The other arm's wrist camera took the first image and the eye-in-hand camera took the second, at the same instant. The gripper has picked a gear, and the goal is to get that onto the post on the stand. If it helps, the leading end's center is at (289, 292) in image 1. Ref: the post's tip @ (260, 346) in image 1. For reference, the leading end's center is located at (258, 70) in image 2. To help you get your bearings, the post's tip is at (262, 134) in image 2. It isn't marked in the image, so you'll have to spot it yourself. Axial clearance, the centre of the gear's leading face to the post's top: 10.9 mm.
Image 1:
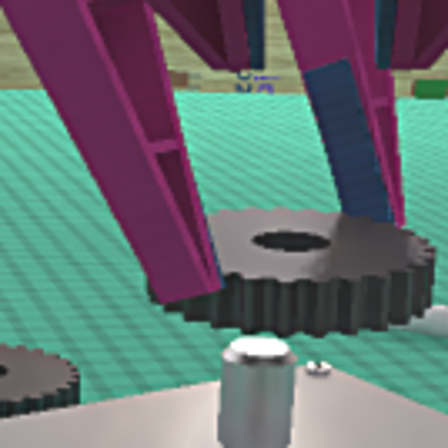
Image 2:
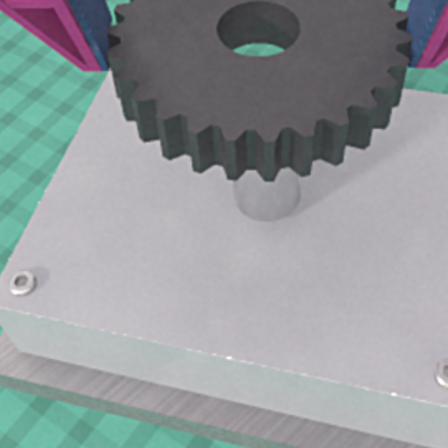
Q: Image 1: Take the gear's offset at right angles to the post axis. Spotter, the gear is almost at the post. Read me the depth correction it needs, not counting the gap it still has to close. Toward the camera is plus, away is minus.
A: -2.9 mm

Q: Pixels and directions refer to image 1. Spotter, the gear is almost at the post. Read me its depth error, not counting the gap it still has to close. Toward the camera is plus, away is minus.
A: +2.9 mm

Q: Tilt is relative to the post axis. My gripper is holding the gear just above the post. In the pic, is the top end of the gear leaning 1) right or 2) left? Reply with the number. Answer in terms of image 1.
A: 2

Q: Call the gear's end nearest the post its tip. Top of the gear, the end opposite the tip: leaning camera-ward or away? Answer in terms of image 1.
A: Camera-ward
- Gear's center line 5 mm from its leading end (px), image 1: (290, 264)
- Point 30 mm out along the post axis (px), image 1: (272, 178)
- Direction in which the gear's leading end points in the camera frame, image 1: [-0.04, 0.94, 0.33]
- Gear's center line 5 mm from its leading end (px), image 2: (258, 47)
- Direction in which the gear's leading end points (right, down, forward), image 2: [0.02, 0.59, 0.81]
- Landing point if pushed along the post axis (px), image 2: (262, 113)
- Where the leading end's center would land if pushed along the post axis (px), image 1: (284, 352)

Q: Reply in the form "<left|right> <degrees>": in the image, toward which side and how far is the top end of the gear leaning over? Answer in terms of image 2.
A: right 3

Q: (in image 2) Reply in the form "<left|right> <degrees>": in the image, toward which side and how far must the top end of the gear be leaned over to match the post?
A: left 3
